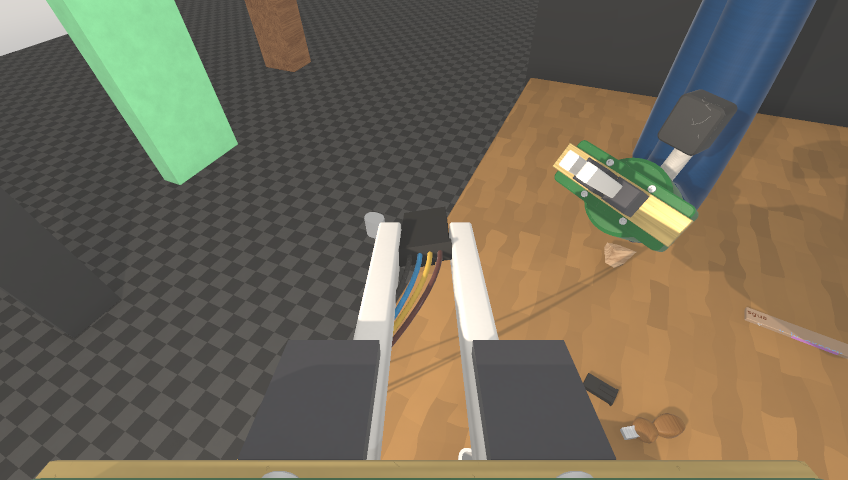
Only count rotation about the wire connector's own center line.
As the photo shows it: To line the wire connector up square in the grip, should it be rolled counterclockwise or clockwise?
clockwise
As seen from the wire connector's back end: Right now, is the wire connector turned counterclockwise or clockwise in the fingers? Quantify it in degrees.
counterclockwise, 10 deg
